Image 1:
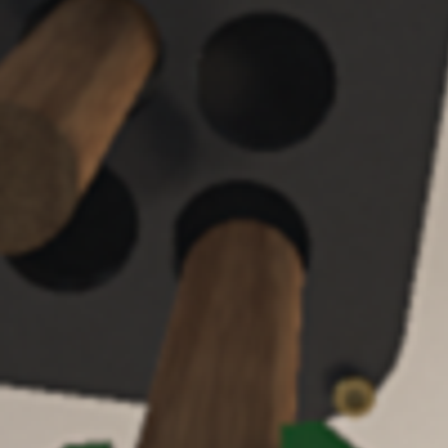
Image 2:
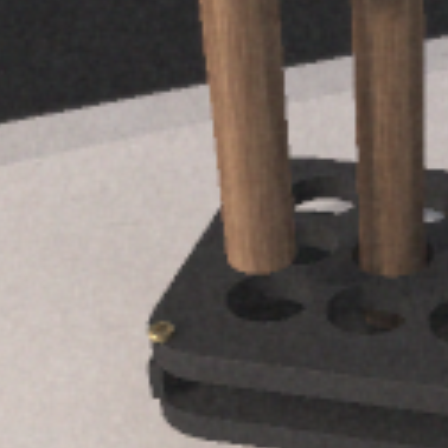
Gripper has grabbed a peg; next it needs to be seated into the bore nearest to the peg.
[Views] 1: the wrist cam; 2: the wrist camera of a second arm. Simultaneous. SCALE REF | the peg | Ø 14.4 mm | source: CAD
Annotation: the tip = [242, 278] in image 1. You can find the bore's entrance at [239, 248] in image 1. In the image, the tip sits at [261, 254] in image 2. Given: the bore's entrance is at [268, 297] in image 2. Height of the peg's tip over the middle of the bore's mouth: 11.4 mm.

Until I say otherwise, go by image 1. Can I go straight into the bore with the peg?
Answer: Yes. It's lined up and straight, so guide it straight in.
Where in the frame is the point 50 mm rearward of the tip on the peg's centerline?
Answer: [217, 435]
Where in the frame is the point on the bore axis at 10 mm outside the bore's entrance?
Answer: [235, 271]
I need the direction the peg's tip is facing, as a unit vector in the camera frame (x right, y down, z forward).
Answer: [-0.06, -0.14, 0.99]
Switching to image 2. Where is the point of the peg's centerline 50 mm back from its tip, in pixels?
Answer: [241, 31]
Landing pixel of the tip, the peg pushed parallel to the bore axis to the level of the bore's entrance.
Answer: [265, 299]
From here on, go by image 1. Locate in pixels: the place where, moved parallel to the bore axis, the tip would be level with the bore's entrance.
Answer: [247, 251]
